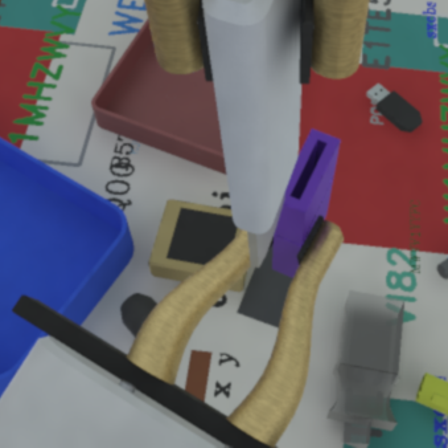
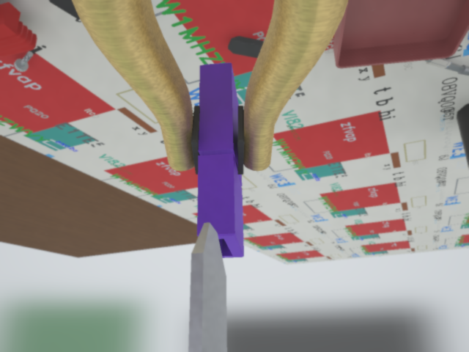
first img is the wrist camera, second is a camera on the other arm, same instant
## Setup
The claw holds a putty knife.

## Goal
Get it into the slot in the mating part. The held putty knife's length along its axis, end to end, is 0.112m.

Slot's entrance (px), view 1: [309, 168]
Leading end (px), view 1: [268, 242]
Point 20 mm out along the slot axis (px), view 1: [313, 131]
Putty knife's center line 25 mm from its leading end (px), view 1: [266, 205]
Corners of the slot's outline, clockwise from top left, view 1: [317, 139], [327, 143], [299, 199], [289, 195]
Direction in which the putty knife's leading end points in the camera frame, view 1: [-0.02, 0.50, 0.87]
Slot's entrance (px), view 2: [223, 248]
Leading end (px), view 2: [210, 228]
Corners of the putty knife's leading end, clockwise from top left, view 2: [204, 222], [209, 222], [217, 232], [212, 233]
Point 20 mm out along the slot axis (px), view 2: [223, 326]
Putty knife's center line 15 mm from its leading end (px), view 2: [210, 302]
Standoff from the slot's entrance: 2 mm
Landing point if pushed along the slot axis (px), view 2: [211, 220]
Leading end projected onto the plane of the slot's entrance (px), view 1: [268, 245]
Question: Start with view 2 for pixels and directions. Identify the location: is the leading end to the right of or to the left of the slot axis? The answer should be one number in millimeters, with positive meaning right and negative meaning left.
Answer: -3
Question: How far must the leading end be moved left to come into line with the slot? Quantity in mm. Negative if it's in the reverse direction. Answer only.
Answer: -3
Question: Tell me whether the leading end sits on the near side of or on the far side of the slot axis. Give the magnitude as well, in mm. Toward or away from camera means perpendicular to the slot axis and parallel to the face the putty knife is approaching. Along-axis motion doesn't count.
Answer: 27 mm to the near side
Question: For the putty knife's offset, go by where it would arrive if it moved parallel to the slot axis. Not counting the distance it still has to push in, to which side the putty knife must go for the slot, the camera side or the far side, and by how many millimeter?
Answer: To the far side, 27 mm.
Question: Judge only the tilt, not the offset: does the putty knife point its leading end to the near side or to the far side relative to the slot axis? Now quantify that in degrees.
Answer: 3° to the far side
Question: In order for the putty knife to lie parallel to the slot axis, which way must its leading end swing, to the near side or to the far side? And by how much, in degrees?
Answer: 3° to the near side
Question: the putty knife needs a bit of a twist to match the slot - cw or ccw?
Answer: cw
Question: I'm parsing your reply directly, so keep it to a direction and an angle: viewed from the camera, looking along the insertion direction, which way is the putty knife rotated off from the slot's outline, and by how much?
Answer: counterclockwise 5°
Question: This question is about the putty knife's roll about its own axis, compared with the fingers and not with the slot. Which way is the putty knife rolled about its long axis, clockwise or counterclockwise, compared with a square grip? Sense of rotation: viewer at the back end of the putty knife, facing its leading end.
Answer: Clockwise
